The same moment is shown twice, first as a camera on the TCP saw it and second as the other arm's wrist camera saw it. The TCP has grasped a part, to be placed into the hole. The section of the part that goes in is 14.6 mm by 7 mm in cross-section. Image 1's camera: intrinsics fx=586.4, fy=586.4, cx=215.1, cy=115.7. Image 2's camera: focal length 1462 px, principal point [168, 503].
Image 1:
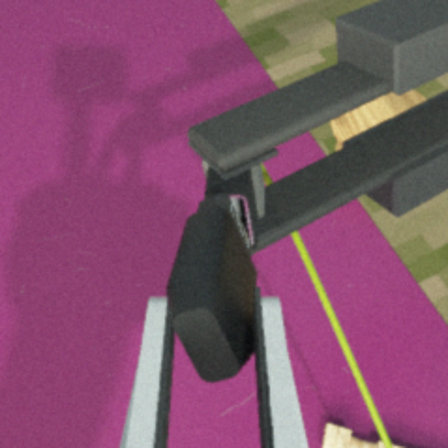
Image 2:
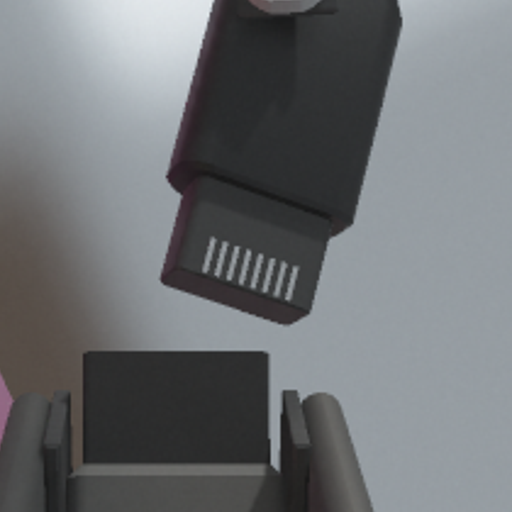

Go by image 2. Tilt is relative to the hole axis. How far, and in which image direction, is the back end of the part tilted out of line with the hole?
14° to the right

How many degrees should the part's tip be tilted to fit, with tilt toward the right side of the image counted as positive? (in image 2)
14°

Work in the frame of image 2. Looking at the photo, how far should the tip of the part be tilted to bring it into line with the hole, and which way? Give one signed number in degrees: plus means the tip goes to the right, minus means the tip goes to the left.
14°

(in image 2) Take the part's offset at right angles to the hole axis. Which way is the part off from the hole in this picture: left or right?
right
